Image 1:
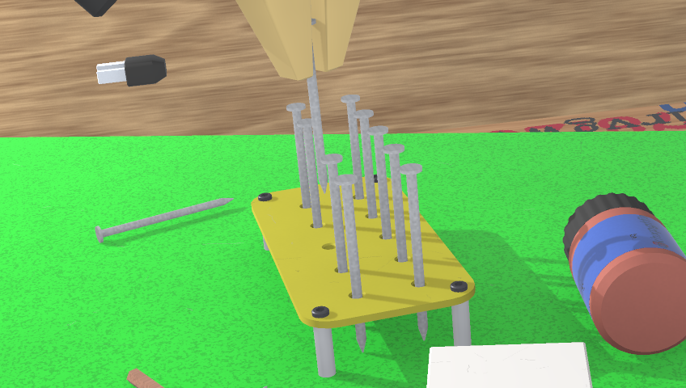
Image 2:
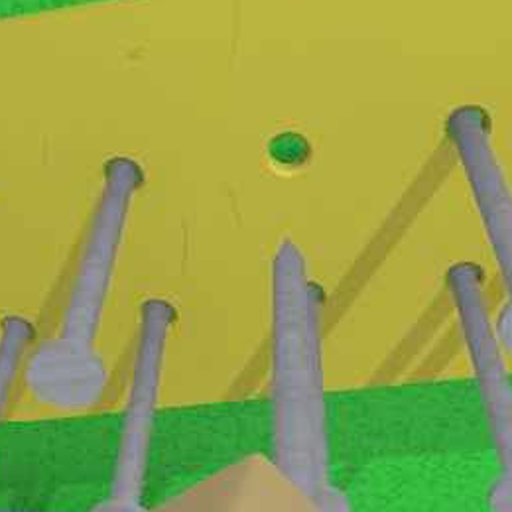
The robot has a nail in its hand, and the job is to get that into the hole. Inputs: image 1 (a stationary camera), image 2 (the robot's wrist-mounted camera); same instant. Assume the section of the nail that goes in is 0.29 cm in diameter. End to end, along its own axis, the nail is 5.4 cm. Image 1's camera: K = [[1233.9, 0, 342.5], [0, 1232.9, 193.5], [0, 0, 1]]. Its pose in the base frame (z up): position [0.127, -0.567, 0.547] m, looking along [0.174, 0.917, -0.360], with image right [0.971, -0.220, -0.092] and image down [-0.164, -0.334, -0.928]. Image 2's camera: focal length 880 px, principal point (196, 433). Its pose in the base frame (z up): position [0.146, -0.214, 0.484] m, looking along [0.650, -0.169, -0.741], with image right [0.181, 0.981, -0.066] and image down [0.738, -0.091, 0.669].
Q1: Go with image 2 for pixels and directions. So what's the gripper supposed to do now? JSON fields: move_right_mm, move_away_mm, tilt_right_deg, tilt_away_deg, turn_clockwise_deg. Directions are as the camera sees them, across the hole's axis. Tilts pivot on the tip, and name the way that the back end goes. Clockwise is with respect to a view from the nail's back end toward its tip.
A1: {"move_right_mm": 0.2, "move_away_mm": -0.2, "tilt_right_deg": 0, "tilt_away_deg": 1, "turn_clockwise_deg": 0}
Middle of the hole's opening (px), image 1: (329, 246)
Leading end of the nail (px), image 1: (324, 193)
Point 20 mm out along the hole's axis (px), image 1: (323, 186)
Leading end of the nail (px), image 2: (288, 240)
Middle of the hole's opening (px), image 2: (288, 154)
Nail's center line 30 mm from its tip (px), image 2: (294, 461)
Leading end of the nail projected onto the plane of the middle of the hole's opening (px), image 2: (286, 156)
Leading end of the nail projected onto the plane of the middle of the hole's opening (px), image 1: (330, 246)
